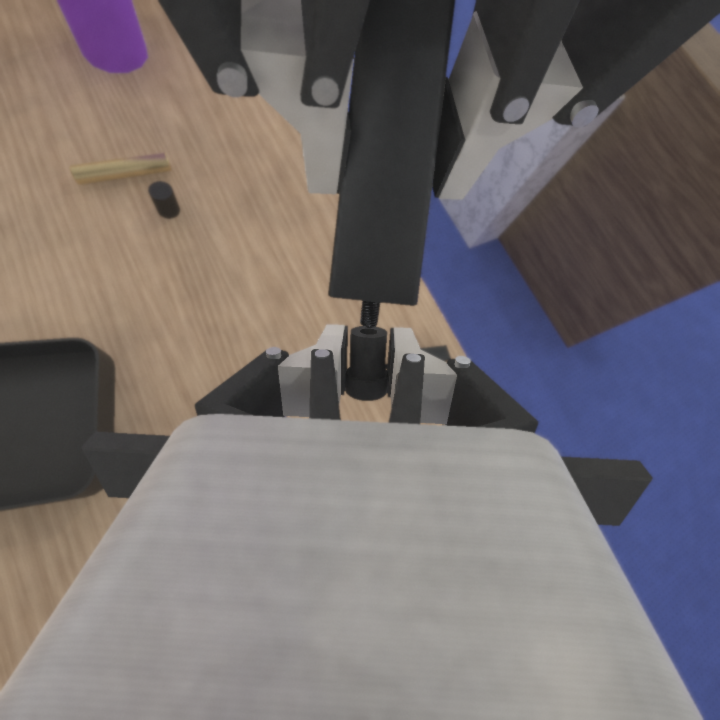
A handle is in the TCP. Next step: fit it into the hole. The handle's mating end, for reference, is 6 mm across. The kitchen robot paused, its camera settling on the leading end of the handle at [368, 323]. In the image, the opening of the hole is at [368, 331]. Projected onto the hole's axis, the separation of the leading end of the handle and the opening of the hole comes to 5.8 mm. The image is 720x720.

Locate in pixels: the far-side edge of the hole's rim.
[369, 328]

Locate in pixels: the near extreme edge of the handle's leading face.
[368, 328]

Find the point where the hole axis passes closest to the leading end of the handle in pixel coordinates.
[369, 315]

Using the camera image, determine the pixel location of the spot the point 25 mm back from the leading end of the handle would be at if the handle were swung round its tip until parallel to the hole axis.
[372, 243]

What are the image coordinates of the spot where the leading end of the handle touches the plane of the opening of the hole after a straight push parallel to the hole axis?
[367, 340]

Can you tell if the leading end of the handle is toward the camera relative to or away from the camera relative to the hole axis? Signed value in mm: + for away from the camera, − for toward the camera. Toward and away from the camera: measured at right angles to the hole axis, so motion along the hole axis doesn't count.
-8.8

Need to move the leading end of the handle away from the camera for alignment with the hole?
Yes

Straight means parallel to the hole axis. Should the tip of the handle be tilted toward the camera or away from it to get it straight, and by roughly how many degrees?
Toward the camera, 14°

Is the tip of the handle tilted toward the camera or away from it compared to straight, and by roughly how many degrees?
Away from the camera, 14°

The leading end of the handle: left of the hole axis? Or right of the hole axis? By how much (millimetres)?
0.2 mm left
